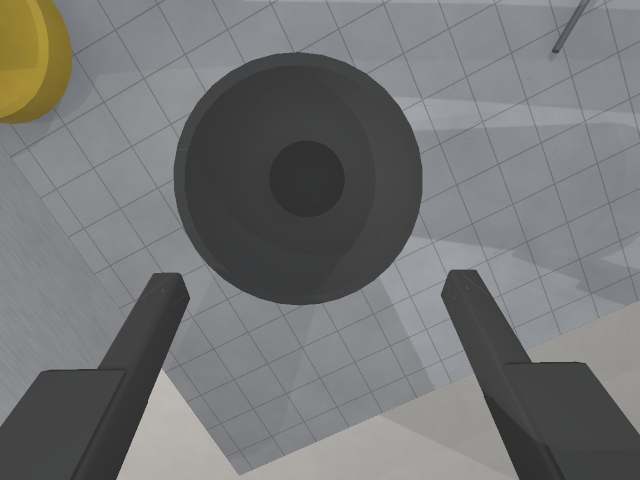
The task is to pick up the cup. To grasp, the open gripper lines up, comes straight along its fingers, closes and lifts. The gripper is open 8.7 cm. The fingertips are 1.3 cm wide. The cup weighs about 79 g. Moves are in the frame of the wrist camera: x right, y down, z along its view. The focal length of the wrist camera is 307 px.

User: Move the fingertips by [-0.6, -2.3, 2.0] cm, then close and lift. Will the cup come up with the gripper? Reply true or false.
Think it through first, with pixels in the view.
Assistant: Open fingertips: [193, 221] and [409, 219]
Their height above the table: 8.7 cm
Way in: clear.
The fingers overlap it by 2.7 cm from their tips.
Width at the pads: 7.3 cm
Once gripped, the pads press on it about 20° from head-on.
Weight: about 79 g
Center of mass: [304, 182]
The pads can hold that.
Answer: true

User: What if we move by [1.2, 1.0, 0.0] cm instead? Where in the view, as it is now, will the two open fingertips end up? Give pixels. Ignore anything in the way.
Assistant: [221, 314] and [477, 311]

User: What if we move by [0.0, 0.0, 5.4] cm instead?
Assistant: [232, 269] and [401, 267]

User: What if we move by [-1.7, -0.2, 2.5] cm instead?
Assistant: [171, 272] and [379, 269]

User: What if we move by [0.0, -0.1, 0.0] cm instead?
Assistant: [187, 281] and [443, 278]

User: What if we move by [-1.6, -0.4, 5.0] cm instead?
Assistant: [197, 261] and [370, 260]

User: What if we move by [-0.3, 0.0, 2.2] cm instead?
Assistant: [201, 276] and [413, 274]

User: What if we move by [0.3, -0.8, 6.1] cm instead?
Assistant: [242, 253] and [403, 251]
